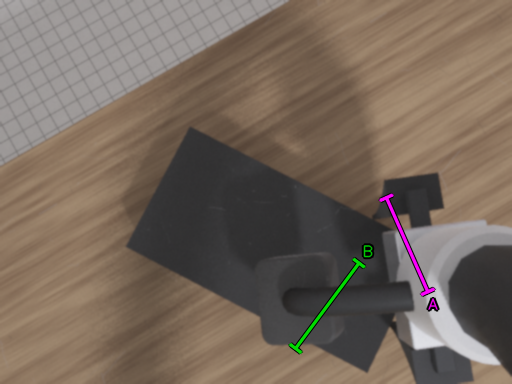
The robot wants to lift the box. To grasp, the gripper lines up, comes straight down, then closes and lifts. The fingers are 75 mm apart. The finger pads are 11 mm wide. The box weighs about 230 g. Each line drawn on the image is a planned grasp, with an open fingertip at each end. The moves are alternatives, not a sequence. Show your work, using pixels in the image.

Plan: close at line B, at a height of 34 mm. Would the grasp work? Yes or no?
Open fingertips: [295, 348] and [358, 263]
Way in: a finger hits the box at [361, 257].
Answer: No

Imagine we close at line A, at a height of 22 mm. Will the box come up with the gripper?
Open fingertips: [386, 197] and [427, 291]
Way in: clear.
The fingers overlap it by 31 mm from their tips.
They meet a corner or a slope.
That's too steep for friction to hold.
Answer: No.
